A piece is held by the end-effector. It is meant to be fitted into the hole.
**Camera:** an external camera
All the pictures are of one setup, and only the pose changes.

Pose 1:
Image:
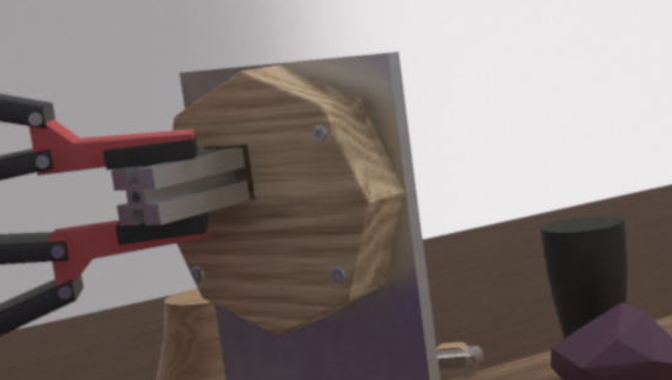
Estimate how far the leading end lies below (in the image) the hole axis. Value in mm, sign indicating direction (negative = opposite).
0.0

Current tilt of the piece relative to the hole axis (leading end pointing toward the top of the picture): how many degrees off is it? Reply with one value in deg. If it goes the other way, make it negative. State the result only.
0.0

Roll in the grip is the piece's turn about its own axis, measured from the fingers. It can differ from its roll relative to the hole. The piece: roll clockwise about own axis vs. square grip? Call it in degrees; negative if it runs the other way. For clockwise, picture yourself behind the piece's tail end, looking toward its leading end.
0.0

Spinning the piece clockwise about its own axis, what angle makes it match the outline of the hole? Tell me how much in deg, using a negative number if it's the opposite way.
0.0

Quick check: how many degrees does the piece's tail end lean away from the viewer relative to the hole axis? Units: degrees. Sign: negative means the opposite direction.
0.0
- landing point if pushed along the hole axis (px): [229, 173]
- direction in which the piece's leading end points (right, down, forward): [0.49, -0.20, 0.85]

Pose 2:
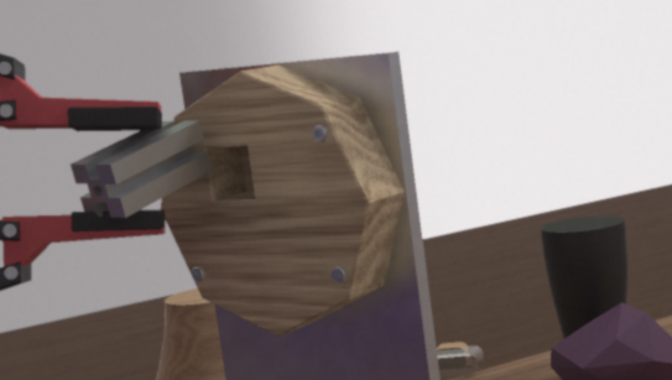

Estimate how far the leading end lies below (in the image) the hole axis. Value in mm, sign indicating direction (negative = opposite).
-14.1

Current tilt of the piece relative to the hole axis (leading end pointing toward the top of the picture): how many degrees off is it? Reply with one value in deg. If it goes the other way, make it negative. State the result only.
10.9

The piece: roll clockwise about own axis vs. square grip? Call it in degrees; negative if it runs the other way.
2.6

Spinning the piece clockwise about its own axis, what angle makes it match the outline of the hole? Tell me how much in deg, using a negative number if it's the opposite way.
-2.3

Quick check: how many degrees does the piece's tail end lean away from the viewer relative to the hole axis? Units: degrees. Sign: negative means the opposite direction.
2.3
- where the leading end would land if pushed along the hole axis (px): [197, 143]
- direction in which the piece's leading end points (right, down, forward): [0.48, -0.39, 0.79]

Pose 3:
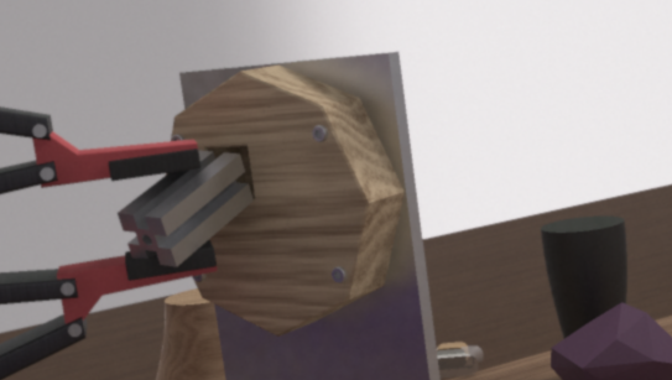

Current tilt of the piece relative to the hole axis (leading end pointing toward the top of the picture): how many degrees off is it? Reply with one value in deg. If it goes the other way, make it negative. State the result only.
18.7

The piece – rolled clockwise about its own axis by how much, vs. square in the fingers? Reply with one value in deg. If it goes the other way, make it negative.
7.9

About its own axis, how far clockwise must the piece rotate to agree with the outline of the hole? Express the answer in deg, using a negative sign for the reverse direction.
-7.2
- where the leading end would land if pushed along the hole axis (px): [233, 173]
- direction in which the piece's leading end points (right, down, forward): [0.43, -0.51, 0.74]

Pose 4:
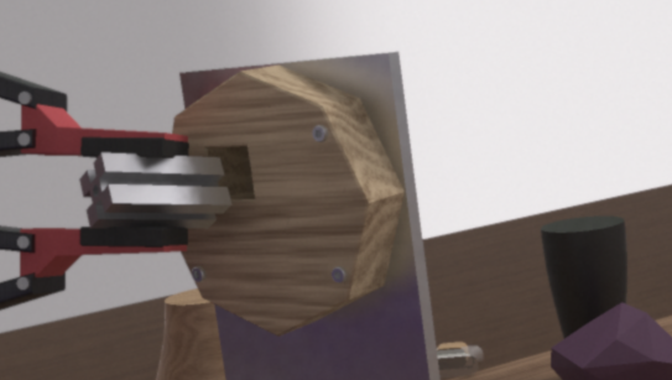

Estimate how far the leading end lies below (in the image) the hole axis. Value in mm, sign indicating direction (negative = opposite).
5.7

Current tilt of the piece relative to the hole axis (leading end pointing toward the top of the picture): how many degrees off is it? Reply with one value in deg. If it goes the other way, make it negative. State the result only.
-14.0

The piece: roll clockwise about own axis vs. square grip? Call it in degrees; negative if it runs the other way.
-27.3

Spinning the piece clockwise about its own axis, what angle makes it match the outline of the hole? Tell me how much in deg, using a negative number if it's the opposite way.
27.3

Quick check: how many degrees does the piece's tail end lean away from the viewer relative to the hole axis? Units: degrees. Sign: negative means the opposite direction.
16.2
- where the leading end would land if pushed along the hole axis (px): [225, 190]
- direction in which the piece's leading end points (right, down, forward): [0.75, 0.00, 0.67]

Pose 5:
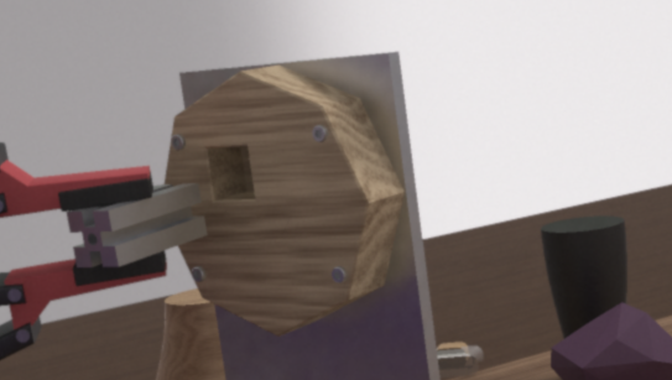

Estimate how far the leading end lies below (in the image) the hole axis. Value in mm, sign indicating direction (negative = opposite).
8.7

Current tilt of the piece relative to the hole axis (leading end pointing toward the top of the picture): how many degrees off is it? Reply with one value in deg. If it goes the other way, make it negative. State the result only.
2.0

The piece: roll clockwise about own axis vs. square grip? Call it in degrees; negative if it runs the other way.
0.0

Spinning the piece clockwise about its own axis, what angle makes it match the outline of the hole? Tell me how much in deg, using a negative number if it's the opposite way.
0.0

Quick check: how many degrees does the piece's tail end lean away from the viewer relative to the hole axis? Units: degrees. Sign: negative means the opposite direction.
-1.5
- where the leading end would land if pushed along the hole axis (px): [208, 202]
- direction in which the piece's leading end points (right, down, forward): [0.46, -0.23, 0.86]

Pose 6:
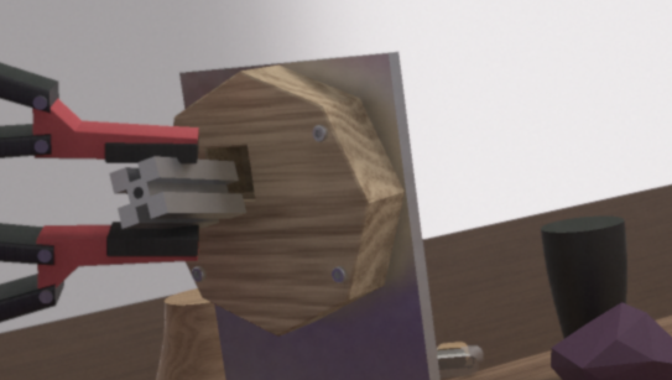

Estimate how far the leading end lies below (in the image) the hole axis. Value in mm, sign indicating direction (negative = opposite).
6.6

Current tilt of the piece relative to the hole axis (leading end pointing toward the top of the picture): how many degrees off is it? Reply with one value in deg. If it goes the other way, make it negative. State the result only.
-9.5

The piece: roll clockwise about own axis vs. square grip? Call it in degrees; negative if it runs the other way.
-23.5

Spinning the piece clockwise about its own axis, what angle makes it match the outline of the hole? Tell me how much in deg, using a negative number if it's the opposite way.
14.2

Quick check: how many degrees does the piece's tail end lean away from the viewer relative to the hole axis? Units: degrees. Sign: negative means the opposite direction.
-9.2
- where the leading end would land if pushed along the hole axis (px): [236, 190]
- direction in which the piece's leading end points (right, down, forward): [0.39, -0.01, 0.92]

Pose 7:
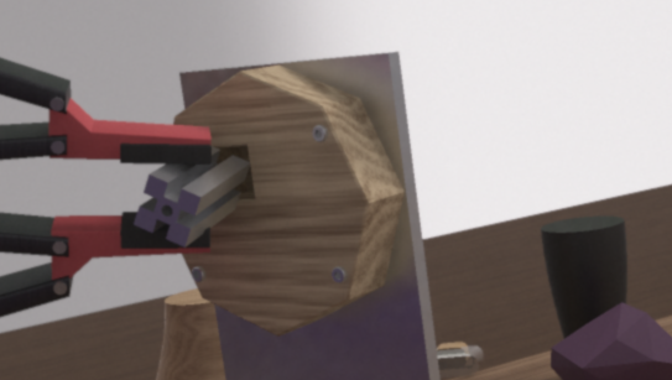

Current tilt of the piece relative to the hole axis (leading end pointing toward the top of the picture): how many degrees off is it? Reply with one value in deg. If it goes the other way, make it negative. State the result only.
9.0

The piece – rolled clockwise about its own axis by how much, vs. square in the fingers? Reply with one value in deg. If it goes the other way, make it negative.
18.1

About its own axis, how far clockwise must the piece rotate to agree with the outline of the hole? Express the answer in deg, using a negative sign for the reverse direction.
-30.2

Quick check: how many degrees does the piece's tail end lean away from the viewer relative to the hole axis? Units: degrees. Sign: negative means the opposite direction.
-17.1
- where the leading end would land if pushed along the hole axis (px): [226, 174]
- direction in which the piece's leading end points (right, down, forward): [0.19, -0.29, 0.94]

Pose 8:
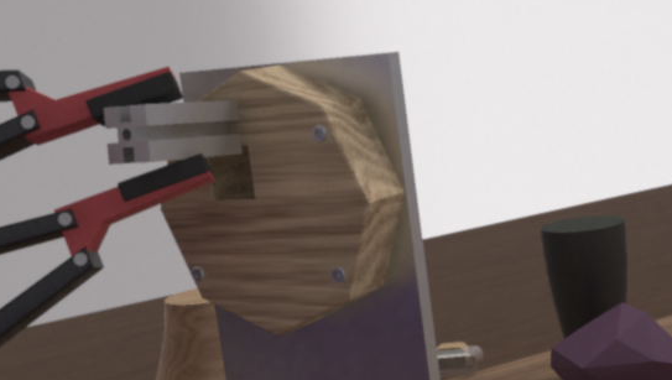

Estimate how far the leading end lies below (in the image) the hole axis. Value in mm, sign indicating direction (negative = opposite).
-17.6

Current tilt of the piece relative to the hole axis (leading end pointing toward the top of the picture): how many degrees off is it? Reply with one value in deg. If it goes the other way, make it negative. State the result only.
-5.2

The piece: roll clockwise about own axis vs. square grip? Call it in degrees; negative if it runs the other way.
16.5

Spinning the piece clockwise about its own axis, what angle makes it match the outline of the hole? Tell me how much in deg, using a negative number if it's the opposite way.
0.1
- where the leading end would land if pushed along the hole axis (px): [224, 127]
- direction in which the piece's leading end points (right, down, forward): [0.50, -0.11, 0.86]
